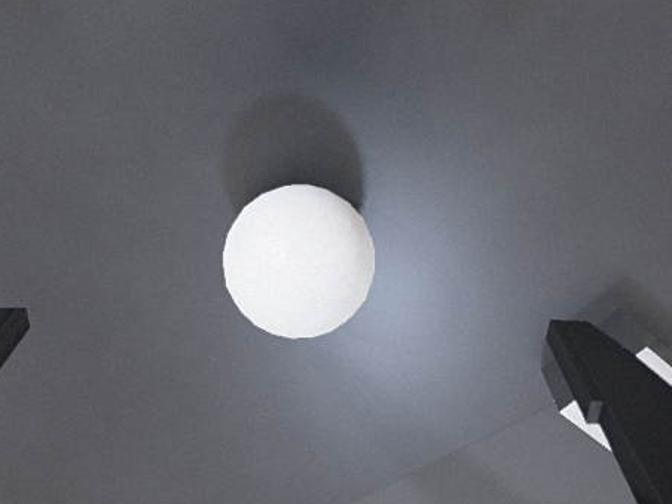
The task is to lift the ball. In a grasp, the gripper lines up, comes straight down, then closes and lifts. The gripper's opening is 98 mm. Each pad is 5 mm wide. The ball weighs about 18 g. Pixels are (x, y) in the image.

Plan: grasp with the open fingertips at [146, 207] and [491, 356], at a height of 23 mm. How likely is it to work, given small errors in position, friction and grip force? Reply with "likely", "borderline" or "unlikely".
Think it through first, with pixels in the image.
Way in: clear.
The fingers overlap it by 16 mm from their tips.
Width at the pads: 36 mm
Once gripped, the pads press on it about 10° from head-on.
Weight: about 18 g
Center of mass: [299, 259], 1 mm horizontally from the middle of where it's gripped
The pads can hold that.
Answer: likely
